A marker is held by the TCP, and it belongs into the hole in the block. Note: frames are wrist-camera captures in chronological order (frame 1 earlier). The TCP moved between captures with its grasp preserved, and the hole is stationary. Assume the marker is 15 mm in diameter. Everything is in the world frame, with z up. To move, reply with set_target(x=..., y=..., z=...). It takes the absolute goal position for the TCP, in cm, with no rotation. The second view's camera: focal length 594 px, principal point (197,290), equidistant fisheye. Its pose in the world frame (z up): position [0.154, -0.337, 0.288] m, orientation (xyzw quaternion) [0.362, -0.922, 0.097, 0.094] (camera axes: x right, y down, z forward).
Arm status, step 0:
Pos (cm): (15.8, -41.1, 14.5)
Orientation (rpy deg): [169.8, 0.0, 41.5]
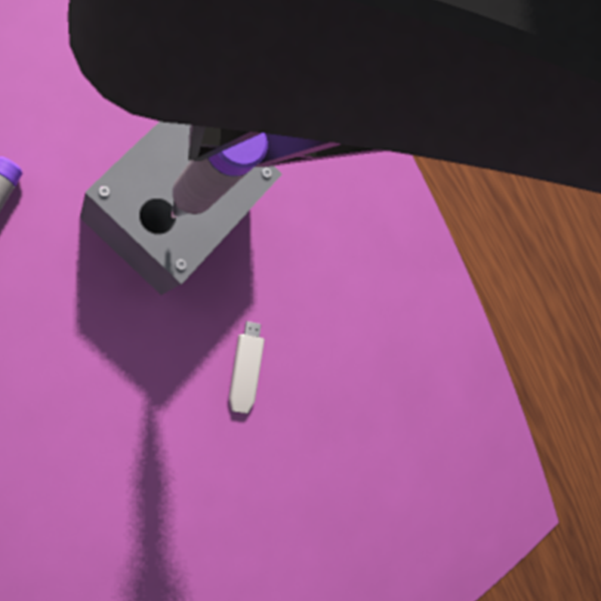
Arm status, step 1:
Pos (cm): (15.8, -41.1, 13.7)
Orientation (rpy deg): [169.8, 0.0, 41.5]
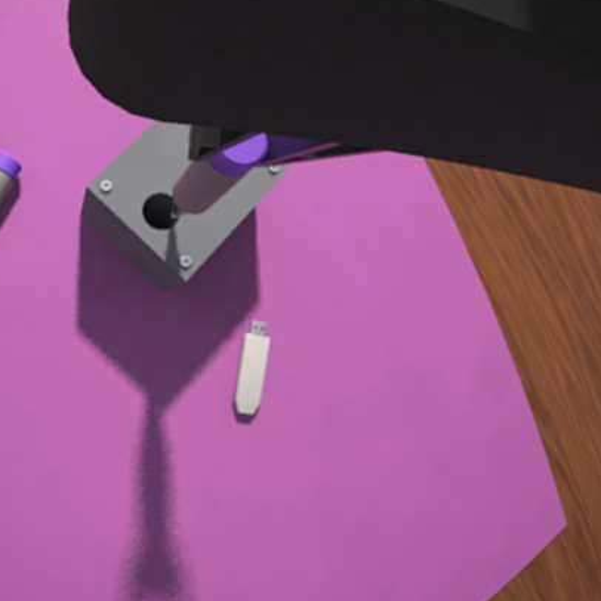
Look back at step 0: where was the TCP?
(15.8, -41.1, 14.5)
